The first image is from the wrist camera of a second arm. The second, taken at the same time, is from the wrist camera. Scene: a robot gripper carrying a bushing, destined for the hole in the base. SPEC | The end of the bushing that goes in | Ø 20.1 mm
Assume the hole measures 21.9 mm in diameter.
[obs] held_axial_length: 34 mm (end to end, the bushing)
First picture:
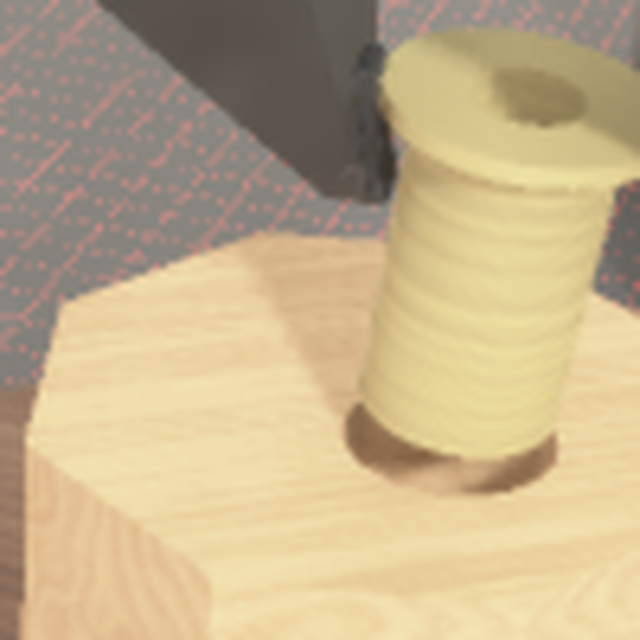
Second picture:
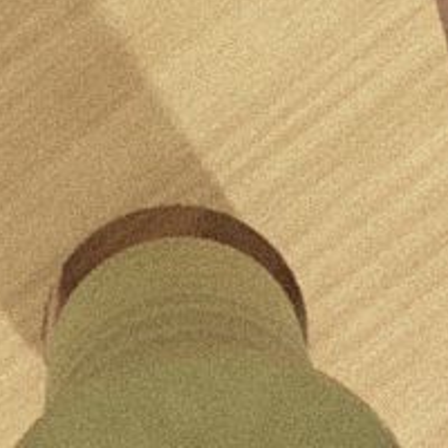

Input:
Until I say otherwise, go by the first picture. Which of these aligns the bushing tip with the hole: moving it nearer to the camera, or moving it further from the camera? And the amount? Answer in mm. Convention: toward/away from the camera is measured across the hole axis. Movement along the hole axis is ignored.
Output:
further, 0.4 mm
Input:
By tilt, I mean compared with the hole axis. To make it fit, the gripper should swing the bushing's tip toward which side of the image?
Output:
Right
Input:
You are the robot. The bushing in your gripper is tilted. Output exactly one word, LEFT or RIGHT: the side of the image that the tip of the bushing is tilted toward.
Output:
LEFT
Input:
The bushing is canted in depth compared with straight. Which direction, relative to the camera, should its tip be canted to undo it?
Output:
Toward the camera
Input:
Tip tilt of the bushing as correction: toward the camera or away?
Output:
As correction, the tip should be tilted 3° toward the camera.
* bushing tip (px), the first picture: (457, 398)
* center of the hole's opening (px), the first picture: (450, 437)
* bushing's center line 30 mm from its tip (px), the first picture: (519, 131)
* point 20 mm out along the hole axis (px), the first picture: (472, 261)
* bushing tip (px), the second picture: (176, 361)
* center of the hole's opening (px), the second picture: (175, 335)
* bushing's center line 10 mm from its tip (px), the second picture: (183, 414)
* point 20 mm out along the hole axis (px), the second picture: (162, 435)
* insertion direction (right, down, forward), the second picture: [-0.05, -0.06, 1.00]
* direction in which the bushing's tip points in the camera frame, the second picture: [-0.15, -0.09, 0.99]
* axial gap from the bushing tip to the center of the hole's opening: 4.9 mm
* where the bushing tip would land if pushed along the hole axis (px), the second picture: (179, 339)
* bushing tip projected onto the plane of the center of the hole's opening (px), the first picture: (452, 440)
